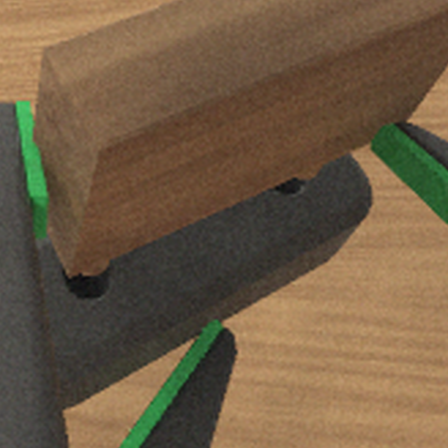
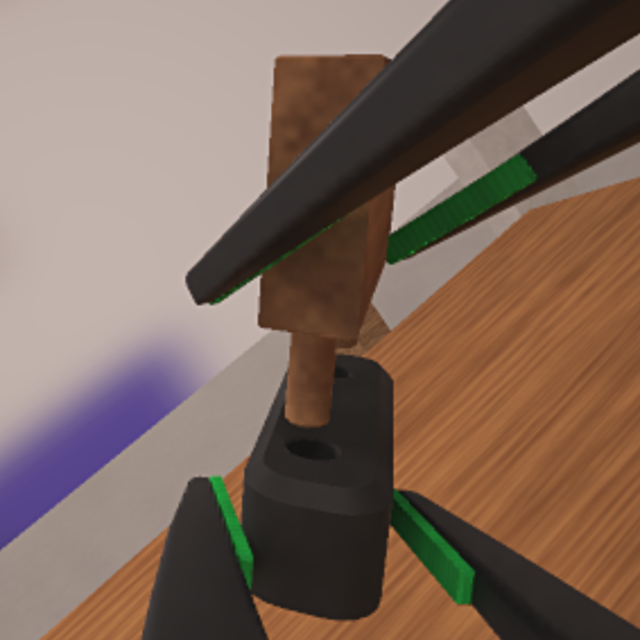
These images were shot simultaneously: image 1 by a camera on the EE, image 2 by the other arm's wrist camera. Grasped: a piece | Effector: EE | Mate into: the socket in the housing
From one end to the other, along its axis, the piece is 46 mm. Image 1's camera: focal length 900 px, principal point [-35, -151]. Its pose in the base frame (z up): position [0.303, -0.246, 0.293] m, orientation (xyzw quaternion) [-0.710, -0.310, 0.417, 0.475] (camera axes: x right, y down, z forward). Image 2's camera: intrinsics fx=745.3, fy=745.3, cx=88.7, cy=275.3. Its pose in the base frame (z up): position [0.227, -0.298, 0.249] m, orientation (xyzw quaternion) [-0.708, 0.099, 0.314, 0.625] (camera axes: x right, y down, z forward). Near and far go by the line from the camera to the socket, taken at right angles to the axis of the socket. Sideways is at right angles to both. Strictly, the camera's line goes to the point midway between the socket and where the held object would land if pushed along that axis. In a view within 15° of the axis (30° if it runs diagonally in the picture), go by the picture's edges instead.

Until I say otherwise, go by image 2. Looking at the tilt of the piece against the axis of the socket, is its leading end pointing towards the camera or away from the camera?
away
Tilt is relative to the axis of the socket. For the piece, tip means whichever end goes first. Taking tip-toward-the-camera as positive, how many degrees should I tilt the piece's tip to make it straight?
2 degrees
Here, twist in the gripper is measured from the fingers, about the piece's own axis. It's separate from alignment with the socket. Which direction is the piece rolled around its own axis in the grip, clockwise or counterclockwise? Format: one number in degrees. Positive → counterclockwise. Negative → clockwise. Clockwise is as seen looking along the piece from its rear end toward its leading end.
24
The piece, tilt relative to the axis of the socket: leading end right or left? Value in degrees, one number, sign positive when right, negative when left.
0
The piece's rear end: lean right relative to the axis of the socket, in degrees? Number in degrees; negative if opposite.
0
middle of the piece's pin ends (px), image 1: [196, 206]
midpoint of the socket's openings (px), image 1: [189, 220]
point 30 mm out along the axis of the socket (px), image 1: [245, 108]
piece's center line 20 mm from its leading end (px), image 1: [228, 136]
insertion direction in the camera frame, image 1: [-0.04, 0.72, 0.70]
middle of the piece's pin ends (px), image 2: [325, 377]
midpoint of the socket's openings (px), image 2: [323, 403]
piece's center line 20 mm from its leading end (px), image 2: [337, 247]
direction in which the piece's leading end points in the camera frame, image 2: [-0.01, 0.97, 0.25]
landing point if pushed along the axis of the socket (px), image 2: [323, 403]
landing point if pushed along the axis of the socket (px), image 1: [190, 219]
